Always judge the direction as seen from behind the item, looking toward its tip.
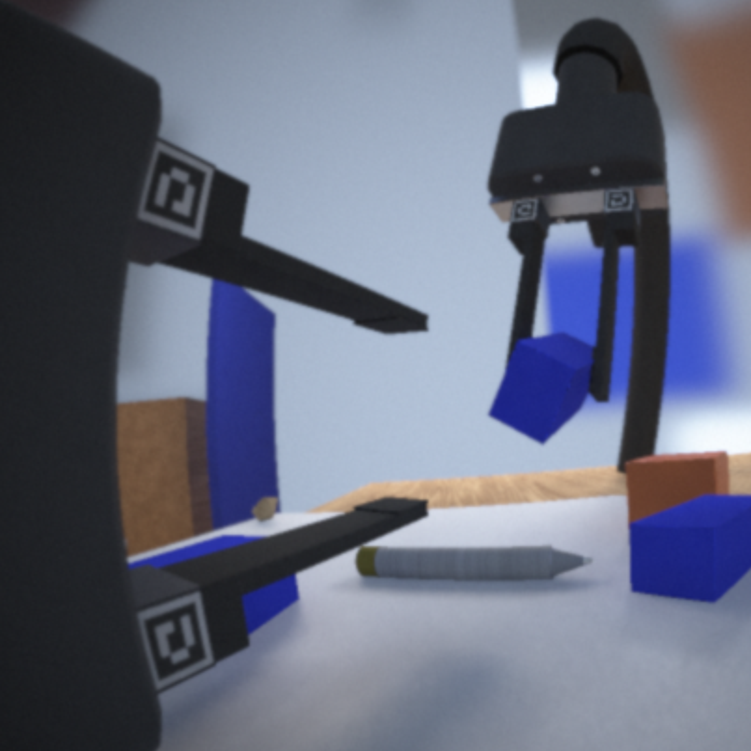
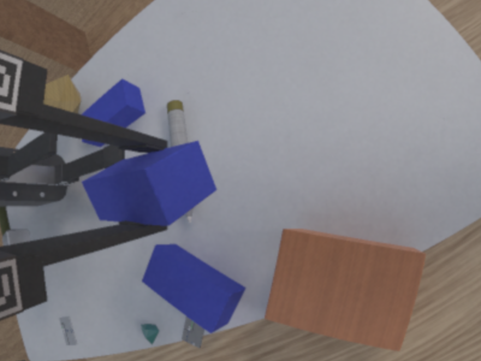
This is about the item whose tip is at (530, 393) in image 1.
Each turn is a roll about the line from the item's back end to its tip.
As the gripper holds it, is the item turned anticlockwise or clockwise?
anticlockwise

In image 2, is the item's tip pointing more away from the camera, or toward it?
away
